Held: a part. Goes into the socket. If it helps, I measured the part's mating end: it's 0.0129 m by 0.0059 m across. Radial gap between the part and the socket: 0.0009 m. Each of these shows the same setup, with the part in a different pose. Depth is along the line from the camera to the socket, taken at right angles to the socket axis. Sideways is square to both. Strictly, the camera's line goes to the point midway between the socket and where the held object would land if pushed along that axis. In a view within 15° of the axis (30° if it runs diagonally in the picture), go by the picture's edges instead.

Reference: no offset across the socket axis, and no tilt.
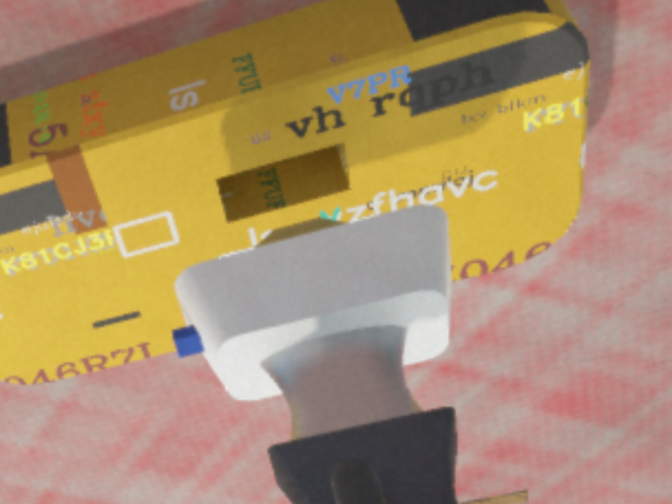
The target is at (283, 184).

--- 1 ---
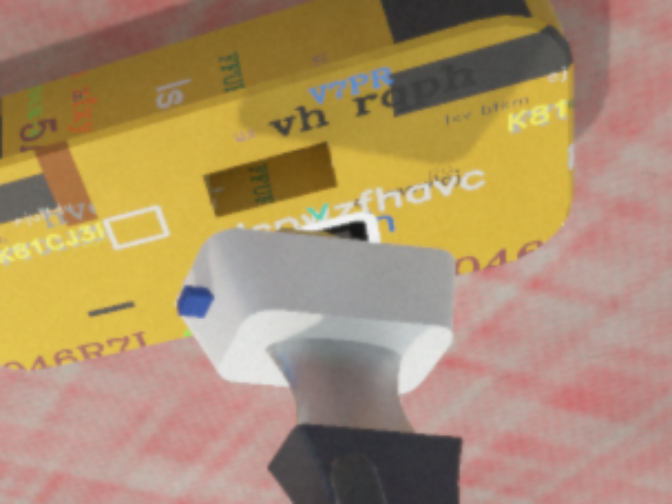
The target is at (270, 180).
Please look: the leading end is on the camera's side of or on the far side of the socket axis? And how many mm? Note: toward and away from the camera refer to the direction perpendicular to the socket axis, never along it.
0 mm
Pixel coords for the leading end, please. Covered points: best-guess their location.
(298, 236)

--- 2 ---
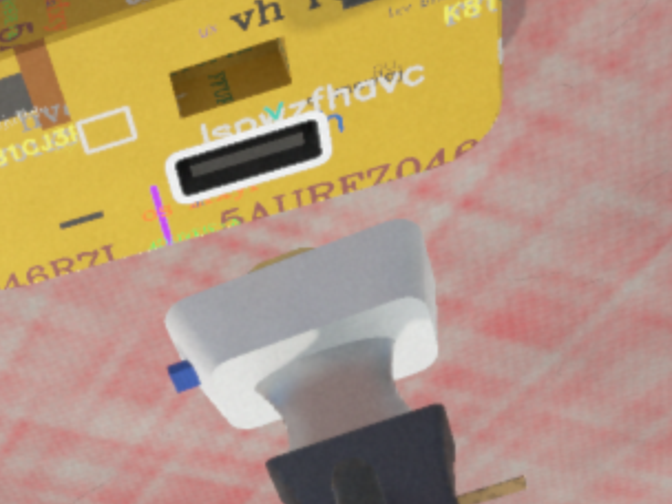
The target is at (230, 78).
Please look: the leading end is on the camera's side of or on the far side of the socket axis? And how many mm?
Far side, 6 mm
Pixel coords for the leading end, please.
(281, 262)

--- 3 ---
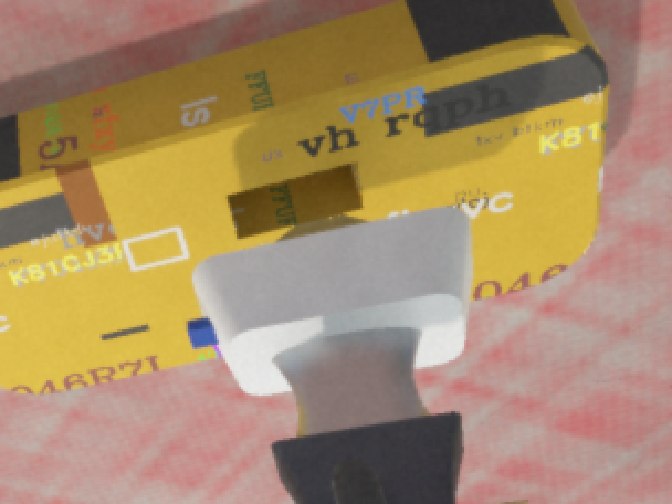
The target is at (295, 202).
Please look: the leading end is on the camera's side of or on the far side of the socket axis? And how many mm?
0 mm
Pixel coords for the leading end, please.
(320, 226)

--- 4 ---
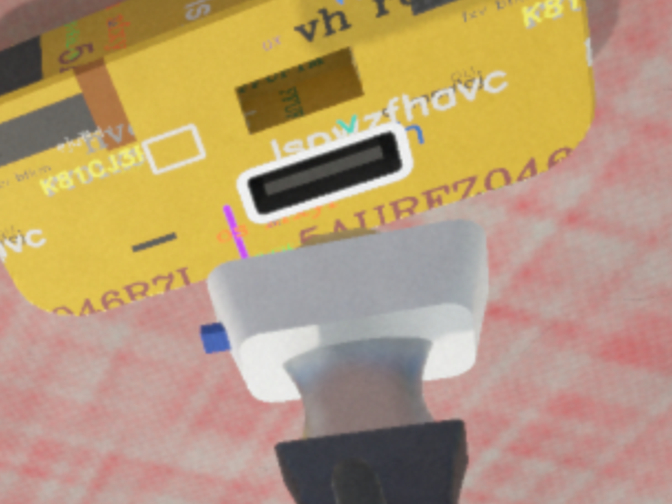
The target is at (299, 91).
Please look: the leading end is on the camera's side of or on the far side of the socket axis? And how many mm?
Far side, 4 mm
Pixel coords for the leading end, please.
(338, 238)

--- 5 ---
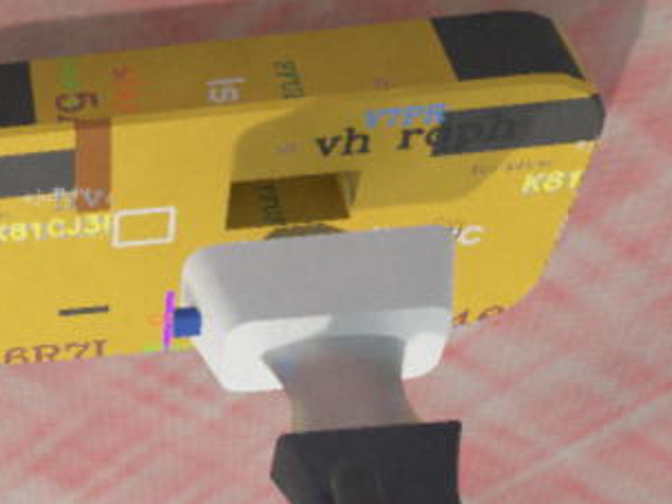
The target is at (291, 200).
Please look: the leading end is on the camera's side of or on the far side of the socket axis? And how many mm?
Far side, 1 mm
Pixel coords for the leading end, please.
(298, 232)

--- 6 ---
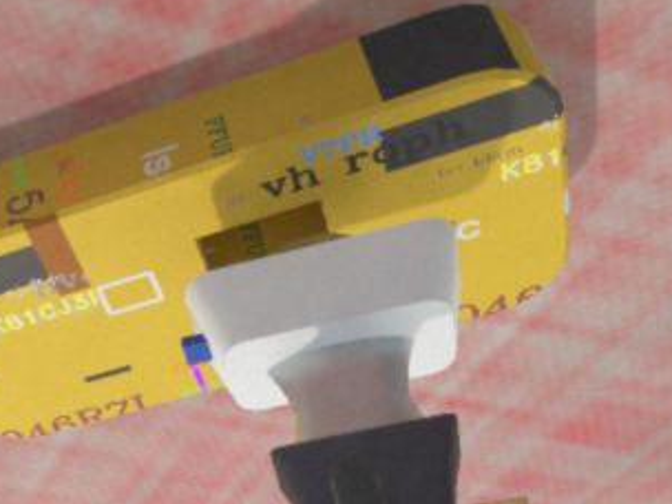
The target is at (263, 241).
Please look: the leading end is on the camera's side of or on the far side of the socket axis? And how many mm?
0 mm
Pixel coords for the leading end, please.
(308, 244)
